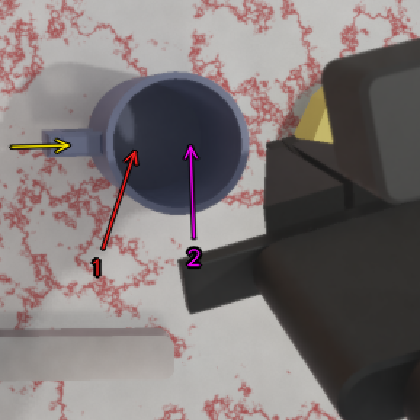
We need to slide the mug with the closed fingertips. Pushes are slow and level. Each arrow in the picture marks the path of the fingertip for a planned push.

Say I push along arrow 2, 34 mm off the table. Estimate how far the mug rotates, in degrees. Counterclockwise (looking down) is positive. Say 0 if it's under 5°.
27
